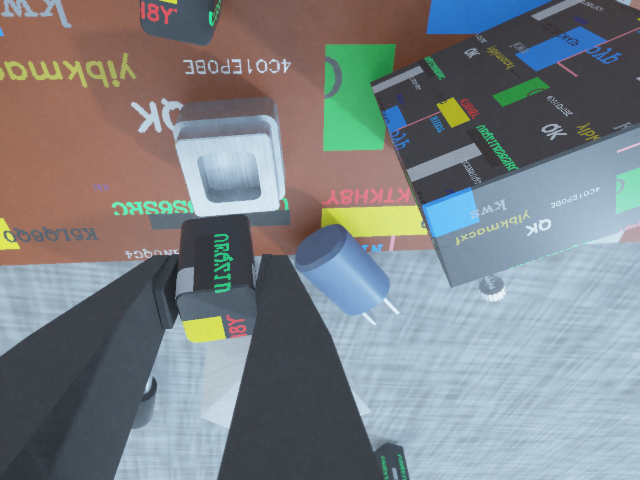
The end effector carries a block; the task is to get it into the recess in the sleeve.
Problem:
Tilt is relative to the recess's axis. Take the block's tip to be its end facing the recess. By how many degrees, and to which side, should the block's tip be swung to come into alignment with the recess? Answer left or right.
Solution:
6 degrees, right
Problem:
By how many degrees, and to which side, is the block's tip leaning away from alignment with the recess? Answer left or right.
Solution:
6 degrees, left
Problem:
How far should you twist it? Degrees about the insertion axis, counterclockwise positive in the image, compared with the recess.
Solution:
+3
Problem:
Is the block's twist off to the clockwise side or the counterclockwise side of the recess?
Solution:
clockwise
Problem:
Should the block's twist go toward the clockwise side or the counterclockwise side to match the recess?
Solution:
counterclockwise
